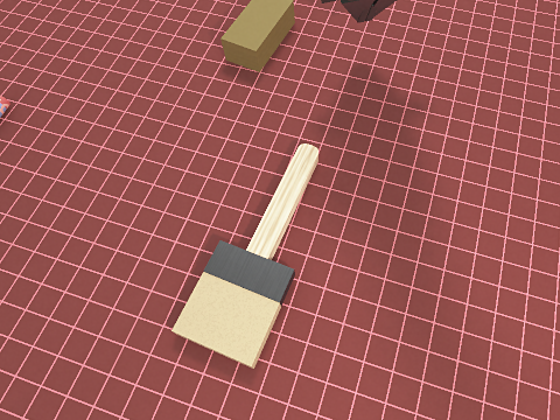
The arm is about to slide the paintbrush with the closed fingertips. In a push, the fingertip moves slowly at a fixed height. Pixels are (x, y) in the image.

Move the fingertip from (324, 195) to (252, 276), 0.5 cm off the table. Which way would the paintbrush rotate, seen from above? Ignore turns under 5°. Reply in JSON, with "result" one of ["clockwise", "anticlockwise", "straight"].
{"result": "straight"}
